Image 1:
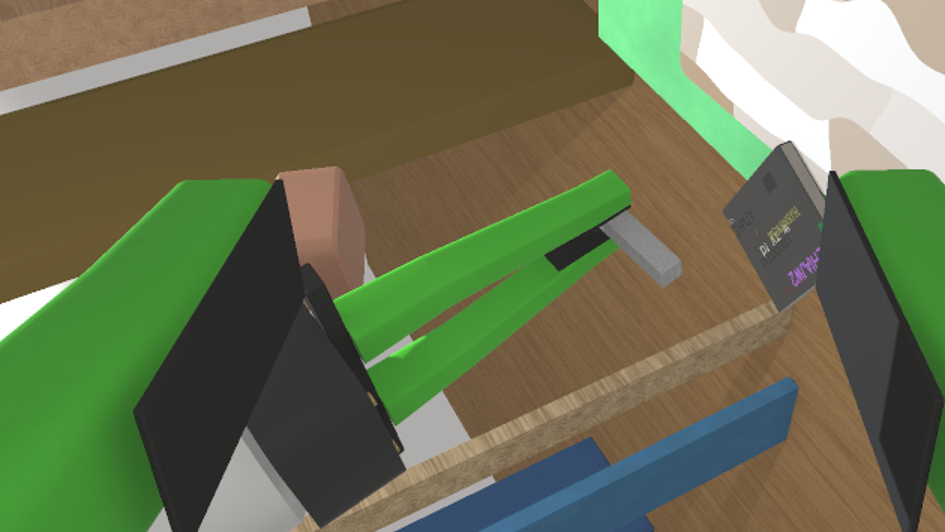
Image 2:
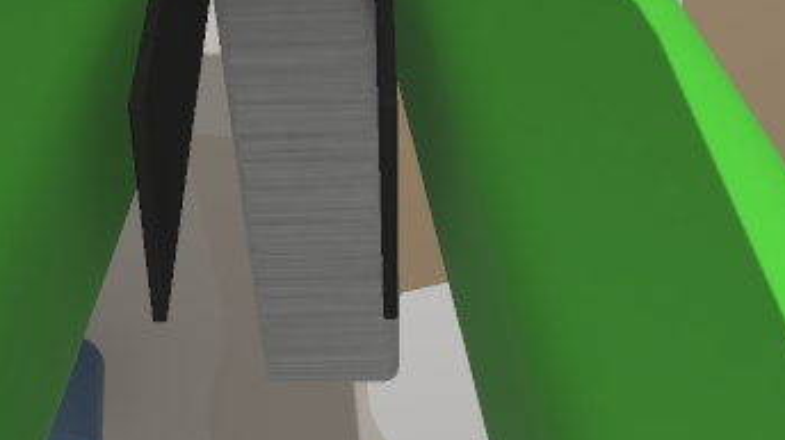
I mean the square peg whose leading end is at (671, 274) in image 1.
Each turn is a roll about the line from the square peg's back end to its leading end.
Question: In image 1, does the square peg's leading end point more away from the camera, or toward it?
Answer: toward

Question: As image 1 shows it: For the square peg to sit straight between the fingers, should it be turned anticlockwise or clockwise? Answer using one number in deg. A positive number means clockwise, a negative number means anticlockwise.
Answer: 2

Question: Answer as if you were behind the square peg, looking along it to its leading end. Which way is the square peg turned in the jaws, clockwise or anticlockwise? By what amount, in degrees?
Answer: clockwise, 2°
